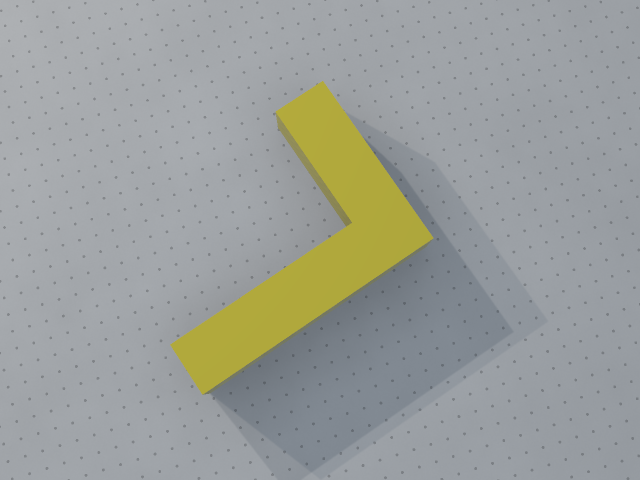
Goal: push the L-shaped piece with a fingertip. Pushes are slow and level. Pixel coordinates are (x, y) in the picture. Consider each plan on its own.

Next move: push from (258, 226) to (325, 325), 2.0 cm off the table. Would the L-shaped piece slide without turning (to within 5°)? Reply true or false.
false

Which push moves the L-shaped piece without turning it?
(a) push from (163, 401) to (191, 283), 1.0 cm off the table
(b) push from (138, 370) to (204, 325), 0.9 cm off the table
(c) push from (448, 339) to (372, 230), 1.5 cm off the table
(b)

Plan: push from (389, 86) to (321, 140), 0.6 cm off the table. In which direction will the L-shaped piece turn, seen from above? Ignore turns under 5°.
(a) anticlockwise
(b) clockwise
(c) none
a
